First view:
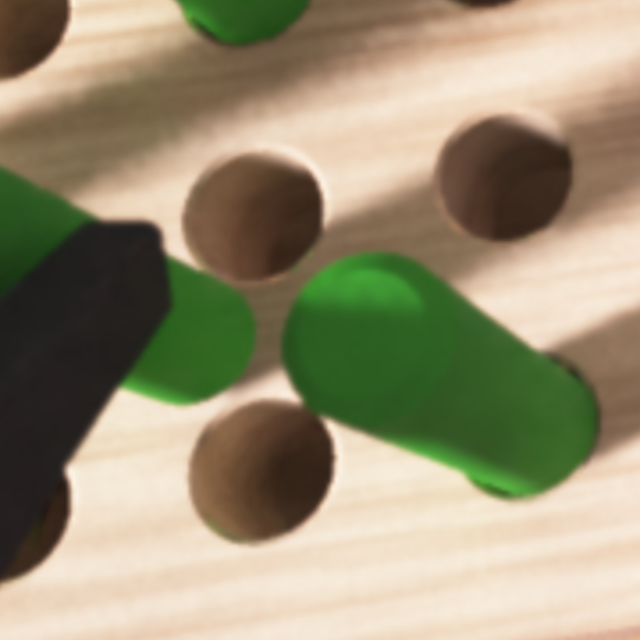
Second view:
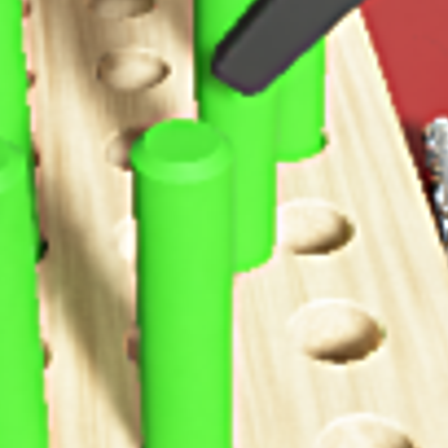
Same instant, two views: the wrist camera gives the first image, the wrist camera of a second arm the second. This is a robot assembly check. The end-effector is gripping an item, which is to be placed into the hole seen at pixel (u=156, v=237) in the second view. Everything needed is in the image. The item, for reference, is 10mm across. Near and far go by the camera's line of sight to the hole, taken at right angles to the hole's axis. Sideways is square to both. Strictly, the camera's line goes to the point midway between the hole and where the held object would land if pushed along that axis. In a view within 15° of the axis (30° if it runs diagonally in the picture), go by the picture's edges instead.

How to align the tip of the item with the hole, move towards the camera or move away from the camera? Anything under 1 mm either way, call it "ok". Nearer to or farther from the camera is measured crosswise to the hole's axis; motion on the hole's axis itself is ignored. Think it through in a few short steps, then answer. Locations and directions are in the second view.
The second view: tip at [235, 255], hole at [156, 237]
The first view: tip at [197, 343], hole at [255, 213]
Let g be the gap along the axis, d the offset away from the second view's camera, and s the offset to the right in the second view
s ≈ 10.1 mm
In the second view it looks -2.5 mm out along the axis: 0.78 g + 0.63 d - 0.02 s = -2.5
In the first view it looks -2.3 mm out along the axis: 0.39 g - 0.76 d - 0.52 s = -2.3
Solving: g = 0.1 mm, d = -3.8 mm
=> Away
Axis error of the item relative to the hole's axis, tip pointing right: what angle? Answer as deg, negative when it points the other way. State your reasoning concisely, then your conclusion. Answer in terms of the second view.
Tip at [235, 255]
30 mm back along its center line: [236, 57]
If it were straight, that would be at [236, 57]
The difference has a component of 0.0 px right
At about 8.61 px/mm, that's 0.0 / 8.61 = 0.0 mm
Its rear end leans asin(0.0 / 30) = 0° that way
=> 0
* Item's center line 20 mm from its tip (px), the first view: [91, 299]
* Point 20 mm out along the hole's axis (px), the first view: [160, 152]
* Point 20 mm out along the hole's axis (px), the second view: [152, 110]
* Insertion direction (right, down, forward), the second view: [0.06, 0.81, 0.59]
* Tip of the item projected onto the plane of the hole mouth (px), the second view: [235, 256]
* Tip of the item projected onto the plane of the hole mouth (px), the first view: [197, 344]
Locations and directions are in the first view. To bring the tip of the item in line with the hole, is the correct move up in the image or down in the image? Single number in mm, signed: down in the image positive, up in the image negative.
-10.7
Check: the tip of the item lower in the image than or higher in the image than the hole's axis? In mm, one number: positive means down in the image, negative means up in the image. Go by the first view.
10.7
